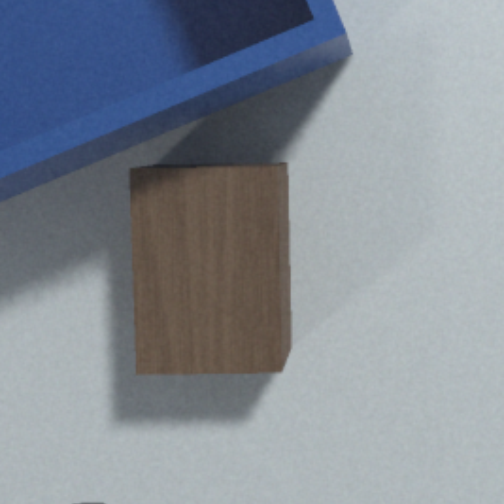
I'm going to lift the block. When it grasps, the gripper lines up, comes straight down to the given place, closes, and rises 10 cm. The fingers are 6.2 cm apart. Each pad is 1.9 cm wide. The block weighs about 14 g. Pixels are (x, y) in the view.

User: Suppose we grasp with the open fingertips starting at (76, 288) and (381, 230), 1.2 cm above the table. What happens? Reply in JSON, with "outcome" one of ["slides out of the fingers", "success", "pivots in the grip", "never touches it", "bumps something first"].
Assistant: {"outcome": "success"}
